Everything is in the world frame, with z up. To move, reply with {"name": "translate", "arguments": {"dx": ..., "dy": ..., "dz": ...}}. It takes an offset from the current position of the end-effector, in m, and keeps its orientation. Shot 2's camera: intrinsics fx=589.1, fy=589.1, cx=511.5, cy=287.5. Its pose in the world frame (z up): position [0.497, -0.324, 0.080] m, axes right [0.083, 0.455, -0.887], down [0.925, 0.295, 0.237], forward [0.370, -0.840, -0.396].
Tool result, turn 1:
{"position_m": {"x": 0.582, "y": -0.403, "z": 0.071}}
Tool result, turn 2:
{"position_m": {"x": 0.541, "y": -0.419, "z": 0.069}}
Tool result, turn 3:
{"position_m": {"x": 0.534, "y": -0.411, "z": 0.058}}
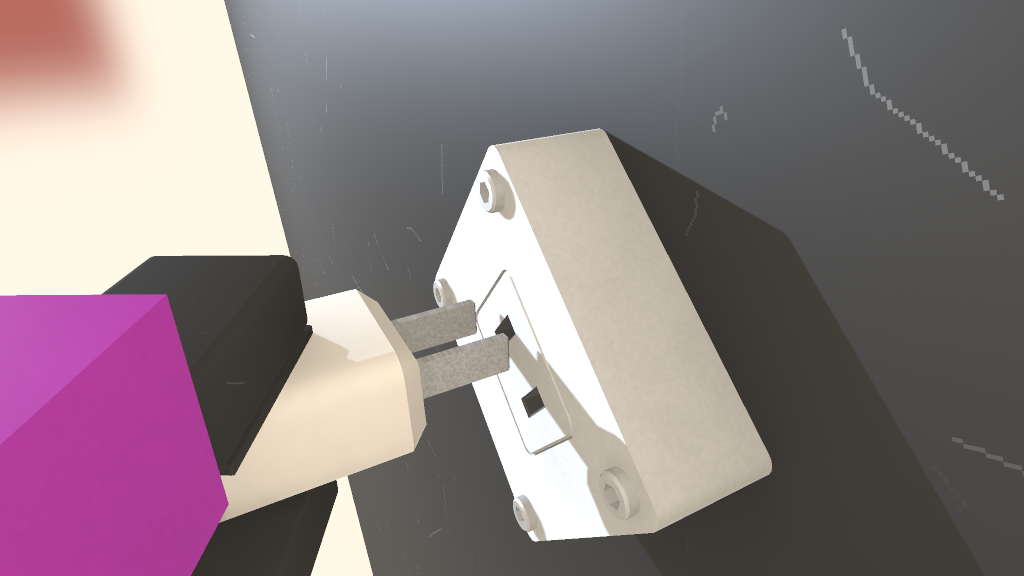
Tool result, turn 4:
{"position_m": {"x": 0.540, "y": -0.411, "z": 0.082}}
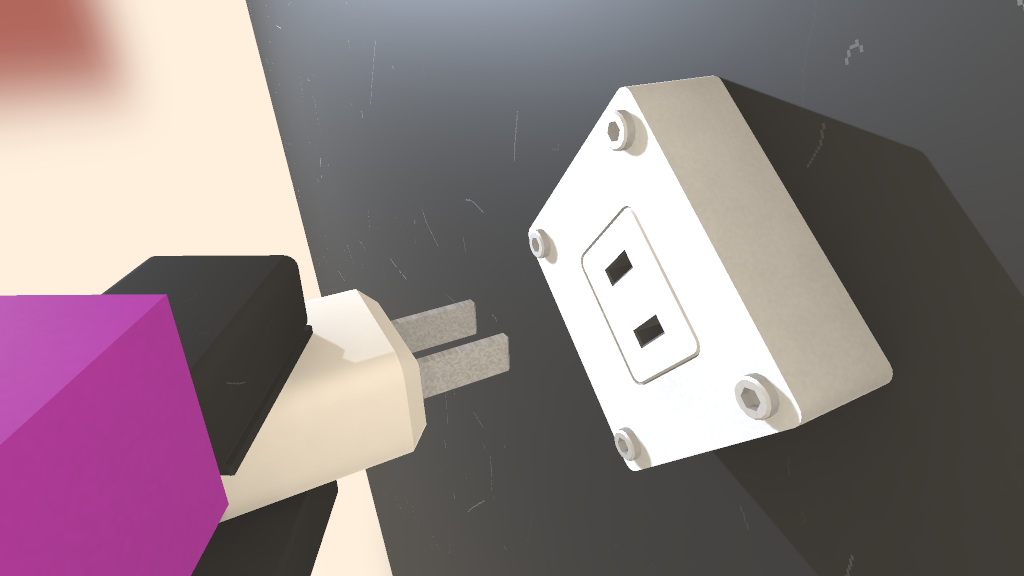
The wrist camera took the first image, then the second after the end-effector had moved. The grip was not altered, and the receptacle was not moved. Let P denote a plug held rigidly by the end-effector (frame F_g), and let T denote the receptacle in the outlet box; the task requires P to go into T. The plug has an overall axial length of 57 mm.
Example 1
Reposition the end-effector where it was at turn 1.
{"name": "translate", "arguments": {"dx": 0.042, "dy": 0.008, "dz": -0.011}}
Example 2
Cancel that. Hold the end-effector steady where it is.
{"name": "translate", "arguments": {"dx": 0.000, "dy": 0.000, "dz": 0.000}}
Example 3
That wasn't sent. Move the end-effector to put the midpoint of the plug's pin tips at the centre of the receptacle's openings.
{"name": "translate", "arguments": {"dx": 0.000, "dy": 0.004, "dz": -0.026}}
